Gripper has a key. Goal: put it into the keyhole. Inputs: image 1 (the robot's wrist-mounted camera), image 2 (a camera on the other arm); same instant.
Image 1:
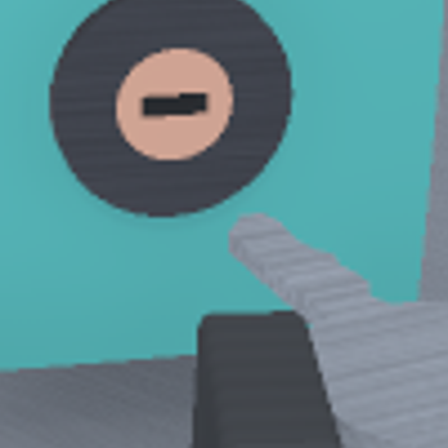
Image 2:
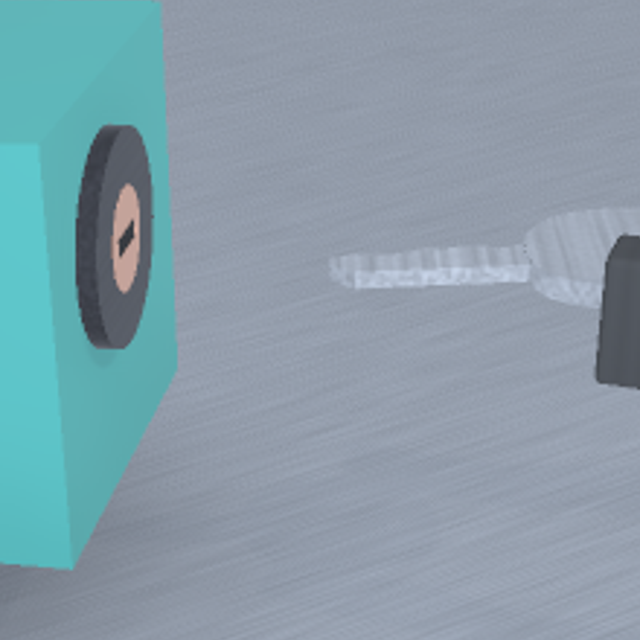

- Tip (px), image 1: (250, 224)
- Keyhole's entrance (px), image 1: (174, 105)
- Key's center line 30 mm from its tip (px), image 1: (404, 354)
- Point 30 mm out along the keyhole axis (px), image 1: (246, 210)
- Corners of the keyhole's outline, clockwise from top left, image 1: (141, 96), (208, 92), (208, 113), (140, 117)
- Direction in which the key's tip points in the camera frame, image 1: [-0.24, -0.26, 0.94]
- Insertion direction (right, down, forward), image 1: [-0.06, -0.30, 0.95]
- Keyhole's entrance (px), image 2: (126, 238)
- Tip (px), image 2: (330, 269)
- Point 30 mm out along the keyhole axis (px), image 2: (363, 249)
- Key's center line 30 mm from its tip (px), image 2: (575, 258)
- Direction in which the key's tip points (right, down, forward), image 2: [-0.99, 0.03, 0.11]
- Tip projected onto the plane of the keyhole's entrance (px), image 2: (131, 259)
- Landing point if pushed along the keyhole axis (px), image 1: (189, 133)
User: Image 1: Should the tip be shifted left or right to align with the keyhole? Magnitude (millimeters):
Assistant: Left, 1.9 mm
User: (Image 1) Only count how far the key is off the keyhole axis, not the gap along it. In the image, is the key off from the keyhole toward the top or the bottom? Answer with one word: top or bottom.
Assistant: bottom
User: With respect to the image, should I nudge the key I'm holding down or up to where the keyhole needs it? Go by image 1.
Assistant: up
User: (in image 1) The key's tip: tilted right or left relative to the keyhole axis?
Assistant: Left
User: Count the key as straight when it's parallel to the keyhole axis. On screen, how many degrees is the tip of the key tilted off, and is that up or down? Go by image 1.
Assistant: 2°, down
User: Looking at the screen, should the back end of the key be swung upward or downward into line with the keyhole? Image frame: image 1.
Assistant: downward
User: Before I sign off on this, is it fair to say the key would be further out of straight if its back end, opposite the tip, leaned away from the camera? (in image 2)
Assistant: Yes
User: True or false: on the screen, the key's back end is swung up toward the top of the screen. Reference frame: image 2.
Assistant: True
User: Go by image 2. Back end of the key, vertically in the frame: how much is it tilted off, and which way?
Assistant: 5°, up
